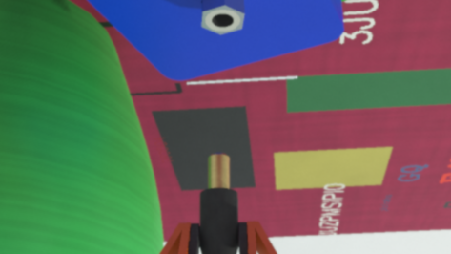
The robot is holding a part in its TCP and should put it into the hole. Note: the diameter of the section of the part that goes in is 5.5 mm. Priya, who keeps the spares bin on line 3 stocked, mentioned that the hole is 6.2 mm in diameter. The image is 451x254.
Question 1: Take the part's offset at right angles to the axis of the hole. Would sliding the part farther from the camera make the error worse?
Yes
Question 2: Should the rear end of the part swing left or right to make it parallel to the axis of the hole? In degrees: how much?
0 degrees
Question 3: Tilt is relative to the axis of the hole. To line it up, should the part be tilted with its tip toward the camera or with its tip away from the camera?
Tilt it 3° with its tip away from the camera.
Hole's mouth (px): (222, 20)
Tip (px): (218, 155)
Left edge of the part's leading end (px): (211, 155)
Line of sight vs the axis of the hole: 53 degrees
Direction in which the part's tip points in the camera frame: [-0.02, -0.95, 0.32]
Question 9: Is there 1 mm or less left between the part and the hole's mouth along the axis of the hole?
No
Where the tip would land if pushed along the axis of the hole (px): (217, 33)
